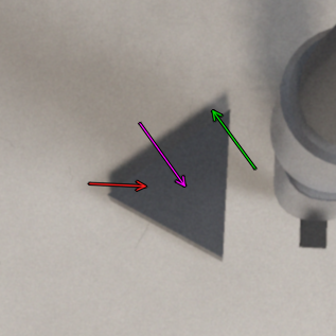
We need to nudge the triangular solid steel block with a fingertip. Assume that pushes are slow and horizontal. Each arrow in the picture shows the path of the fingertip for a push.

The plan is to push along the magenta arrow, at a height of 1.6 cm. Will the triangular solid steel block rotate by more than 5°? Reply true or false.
false
